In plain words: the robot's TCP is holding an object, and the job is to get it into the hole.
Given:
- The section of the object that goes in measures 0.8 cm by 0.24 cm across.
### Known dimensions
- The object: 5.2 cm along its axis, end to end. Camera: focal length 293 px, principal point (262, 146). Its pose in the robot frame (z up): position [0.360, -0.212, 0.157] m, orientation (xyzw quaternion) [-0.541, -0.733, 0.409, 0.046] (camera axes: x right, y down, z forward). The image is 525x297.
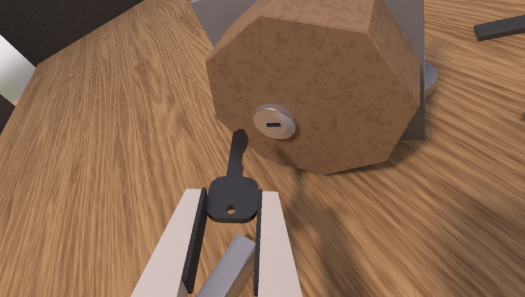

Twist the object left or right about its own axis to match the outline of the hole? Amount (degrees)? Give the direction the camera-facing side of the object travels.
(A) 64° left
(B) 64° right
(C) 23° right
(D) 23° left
D
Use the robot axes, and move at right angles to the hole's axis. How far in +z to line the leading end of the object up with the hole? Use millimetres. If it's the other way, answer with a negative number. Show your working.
Move right ≈ 14.1 mm, along [-0.08, 0.77, -0.63]
Move away from the camera ≈ 3.3 mm, along [0.07, -0.63, -0.77]
z: 14.1 × -0.63 + 3.3 × -0.77 = -11.4 mm
Answer: -11.4
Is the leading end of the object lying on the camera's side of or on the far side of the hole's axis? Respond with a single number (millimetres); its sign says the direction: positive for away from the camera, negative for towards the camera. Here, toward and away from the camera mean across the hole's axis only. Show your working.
Tip at (241, 130), hole at (273, 124)
Gap along the axis ≈ 14.6 mm
Pushed straight in, it lands at (251, 110)
Its miss has a component of 3.9 px towards the camera
Scale that way ≈ 1.18 px/mm
Offset = 3.9 / 1.18 = 3.3 mm
Answer: -3.3
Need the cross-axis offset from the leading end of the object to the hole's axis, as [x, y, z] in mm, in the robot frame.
[-0.9, 8.8, -11.5]
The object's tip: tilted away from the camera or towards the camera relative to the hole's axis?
away
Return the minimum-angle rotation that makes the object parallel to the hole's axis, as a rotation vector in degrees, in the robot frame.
[0, 1, -19]
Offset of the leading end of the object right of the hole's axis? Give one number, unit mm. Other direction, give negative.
-14.1
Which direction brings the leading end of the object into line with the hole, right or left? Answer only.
right
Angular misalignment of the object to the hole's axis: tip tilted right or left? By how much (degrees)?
left, 13°
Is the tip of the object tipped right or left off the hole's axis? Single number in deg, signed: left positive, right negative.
+13
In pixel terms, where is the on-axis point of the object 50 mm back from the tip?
(230, 217)
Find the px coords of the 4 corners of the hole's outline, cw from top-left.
(265, 123), (279, 122), (281, 126), (267, 127)
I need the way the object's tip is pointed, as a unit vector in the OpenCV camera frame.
[0.03, -0.70, 0.71]
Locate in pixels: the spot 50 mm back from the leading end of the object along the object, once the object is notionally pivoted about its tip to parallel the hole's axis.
(197, 219)
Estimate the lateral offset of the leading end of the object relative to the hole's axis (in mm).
14.5 mm
